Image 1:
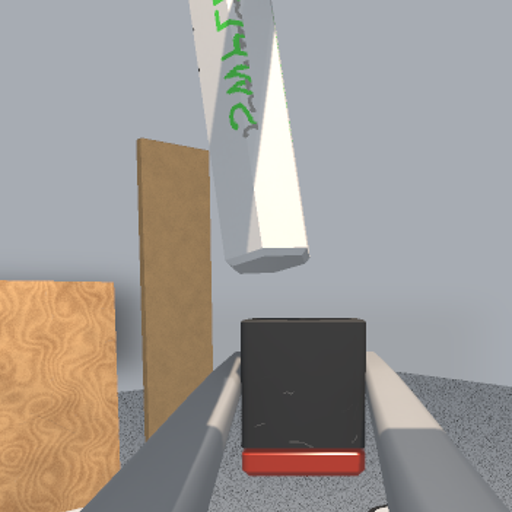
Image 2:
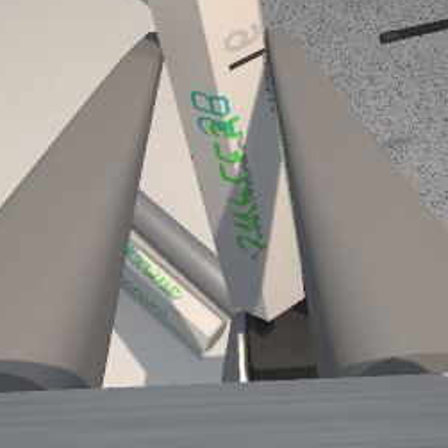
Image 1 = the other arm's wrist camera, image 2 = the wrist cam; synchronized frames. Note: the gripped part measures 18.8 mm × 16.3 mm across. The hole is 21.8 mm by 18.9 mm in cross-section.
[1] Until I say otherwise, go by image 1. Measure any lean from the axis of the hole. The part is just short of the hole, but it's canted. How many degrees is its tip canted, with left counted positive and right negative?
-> -8.0°

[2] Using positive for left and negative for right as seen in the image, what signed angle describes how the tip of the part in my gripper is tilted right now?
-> -8.0°

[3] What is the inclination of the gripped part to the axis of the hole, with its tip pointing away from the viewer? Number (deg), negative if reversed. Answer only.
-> -8.5

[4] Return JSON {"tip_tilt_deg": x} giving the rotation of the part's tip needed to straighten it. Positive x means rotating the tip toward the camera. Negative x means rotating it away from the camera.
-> {"tip_tilt_deg": -8.5}

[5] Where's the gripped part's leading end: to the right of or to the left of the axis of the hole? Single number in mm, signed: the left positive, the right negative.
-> +6.9

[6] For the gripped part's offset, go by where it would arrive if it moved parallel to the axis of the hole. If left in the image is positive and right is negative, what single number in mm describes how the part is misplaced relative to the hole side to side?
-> +6.9 mm

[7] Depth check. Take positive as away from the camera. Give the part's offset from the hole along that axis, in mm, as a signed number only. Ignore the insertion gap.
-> +1.2

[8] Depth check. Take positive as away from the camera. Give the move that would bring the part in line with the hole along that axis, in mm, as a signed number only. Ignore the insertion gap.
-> -1.2

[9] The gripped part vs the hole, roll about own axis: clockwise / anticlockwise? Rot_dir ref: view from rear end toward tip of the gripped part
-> Clockwise
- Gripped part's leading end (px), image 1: (269, 264)
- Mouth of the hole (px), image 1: (304, 318)
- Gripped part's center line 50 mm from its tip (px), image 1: (236, 30)
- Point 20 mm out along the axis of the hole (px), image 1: (304, 218)
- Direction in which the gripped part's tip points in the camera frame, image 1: [0.15, 0.99, -0.07]
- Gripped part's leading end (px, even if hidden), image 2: (267, 285)
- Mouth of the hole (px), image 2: (295, 308)
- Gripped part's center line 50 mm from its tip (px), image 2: (233, 127)
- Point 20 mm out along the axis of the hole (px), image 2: (301, 267)
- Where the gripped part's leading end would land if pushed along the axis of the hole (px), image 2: (265, 307)
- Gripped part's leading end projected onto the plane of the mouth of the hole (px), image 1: (270, 318)
